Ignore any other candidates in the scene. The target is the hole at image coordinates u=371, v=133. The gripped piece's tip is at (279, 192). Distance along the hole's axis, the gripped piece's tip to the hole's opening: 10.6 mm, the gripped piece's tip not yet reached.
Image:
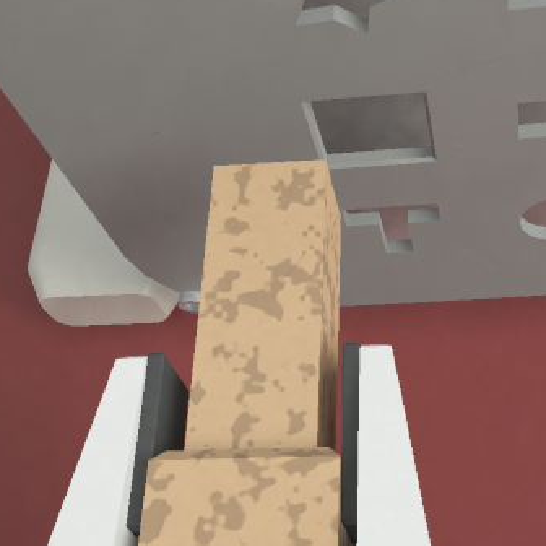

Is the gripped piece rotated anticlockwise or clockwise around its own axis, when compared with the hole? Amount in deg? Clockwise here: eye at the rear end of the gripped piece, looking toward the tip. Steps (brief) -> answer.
Across its tip, its midline runs from (226, 195) to (333, 189)
Matched to the hole, that would run from (227, 196) to (333, 188)
So it's rolled about 2° clockwise
Answer: 2° clockwise
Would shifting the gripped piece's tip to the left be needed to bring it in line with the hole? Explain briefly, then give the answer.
Tip at (279, 192), hole at (371, 133)
Gap along the axis ≈ 10.6 mm
Pushed straight in, it lands at (285, 105)
Its miss has a component of 87.4 px to the left
Scale that way ≈ 9.51 px/mm
Offset = 87.4 / 9.51 = 9.2 mm
Answer: No
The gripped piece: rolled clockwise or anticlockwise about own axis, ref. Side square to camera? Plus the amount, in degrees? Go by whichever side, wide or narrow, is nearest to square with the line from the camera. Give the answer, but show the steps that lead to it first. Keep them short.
Across its tip, its midline runs from (226, 195) to (333, 189)
Square to the camera, that would run from (225, 189) to (334, 195)
So it's rolled about 12° anticlockwise
Answer: 12° anticlockwise
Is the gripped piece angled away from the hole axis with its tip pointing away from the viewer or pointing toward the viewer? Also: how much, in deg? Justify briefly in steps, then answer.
If it were straight, the gripped piece would be seen about 58° from end-on
It's seen about 58° from end-on
Its rear end leans 58 - 58 = 0°
Answer: 0°
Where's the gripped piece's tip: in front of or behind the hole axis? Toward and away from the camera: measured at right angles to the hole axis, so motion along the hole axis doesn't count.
In front
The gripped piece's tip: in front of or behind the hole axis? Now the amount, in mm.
4.4 mm in front
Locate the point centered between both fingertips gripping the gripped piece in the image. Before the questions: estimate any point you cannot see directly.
(262, 366)
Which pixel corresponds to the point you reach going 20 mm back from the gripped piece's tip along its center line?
(268, 388)
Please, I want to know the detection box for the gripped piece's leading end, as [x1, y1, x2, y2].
[213, 159, 340, 222]
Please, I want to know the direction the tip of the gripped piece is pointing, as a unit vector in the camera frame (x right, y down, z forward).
[0.01, -0.85, 0.53]
